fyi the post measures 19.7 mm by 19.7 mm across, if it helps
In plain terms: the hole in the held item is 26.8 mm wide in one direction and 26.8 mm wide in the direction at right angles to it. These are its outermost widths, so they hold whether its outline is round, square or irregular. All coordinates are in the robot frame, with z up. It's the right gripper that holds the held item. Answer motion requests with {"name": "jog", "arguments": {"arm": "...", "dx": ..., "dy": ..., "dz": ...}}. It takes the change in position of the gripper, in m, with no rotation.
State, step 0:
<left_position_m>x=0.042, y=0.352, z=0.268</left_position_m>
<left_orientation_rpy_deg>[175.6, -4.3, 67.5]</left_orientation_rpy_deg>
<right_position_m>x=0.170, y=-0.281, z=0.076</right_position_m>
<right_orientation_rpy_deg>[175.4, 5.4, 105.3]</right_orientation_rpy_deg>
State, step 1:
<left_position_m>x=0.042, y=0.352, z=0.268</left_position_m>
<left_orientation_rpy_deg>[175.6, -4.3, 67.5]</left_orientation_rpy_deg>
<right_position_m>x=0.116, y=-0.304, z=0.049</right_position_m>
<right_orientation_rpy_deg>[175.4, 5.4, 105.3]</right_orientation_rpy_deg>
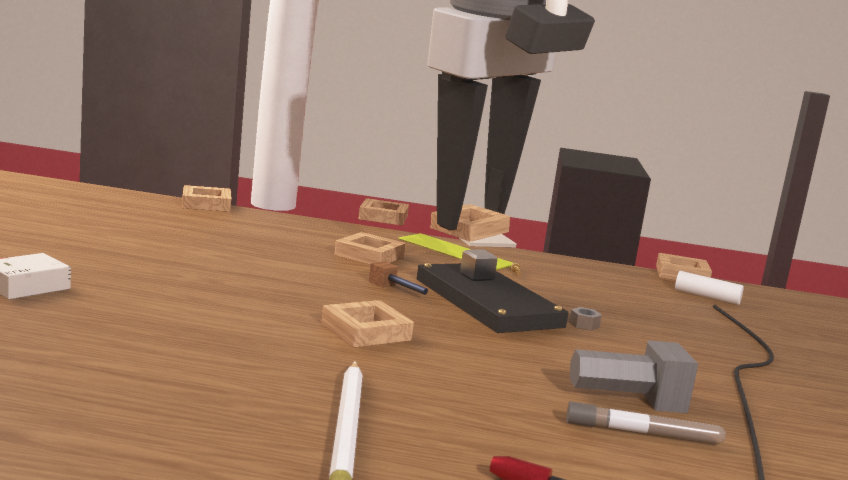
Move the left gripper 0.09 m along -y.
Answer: {"name": "jog", "arguments": {"arm": "left", "dx": 0.000, "dy": -0.090, "dz": 0.000}}
